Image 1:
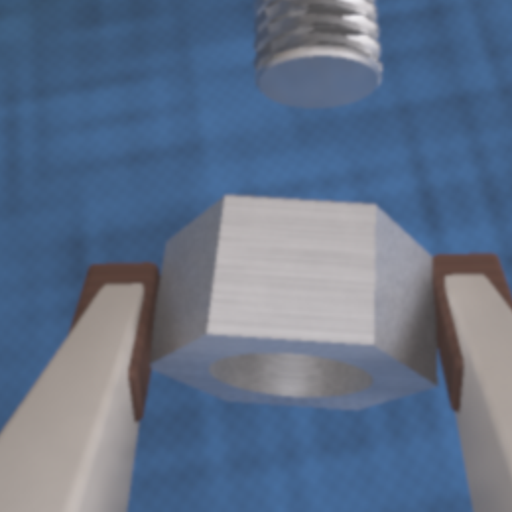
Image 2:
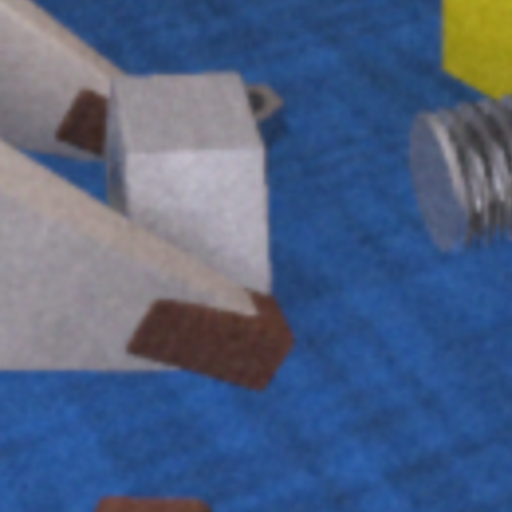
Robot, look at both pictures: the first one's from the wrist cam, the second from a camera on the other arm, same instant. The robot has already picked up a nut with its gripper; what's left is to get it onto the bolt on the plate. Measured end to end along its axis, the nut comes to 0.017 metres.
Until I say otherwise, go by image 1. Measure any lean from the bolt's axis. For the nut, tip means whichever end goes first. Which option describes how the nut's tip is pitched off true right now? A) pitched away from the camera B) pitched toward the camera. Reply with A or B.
A

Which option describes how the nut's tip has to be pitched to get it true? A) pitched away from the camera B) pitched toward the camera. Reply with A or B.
B

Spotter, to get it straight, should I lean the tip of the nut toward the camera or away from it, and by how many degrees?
Toward the camera, 7°

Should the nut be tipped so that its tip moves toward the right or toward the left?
Its tip should move toward the left.

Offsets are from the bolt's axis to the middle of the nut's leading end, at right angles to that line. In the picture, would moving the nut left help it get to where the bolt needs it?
No

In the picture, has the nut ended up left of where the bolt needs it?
Yes
